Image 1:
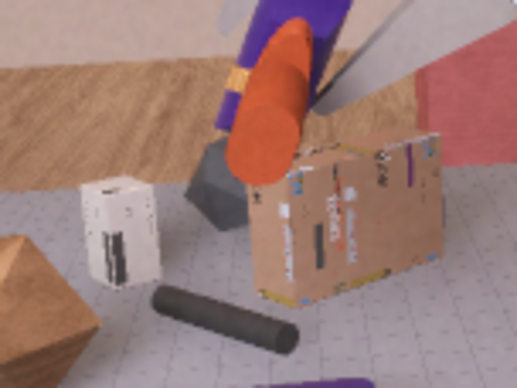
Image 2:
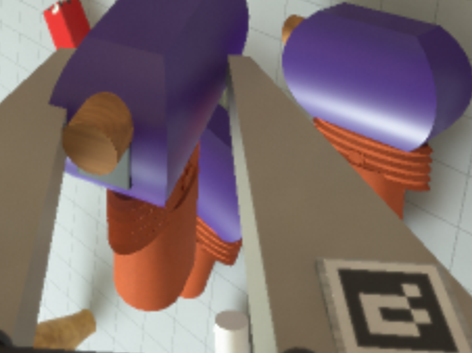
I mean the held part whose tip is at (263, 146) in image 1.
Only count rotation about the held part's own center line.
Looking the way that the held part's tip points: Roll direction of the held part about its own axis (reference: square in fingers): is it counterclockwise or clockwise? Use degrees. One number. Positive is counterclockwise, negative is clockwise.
-21
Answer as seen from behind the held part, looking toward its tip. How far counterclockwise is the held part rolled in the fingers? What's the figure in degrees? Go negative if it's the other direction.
-21
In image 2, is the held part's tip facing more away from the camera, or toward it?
away
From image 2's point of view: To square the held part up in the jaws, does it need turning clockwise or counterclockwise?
counterclockwise
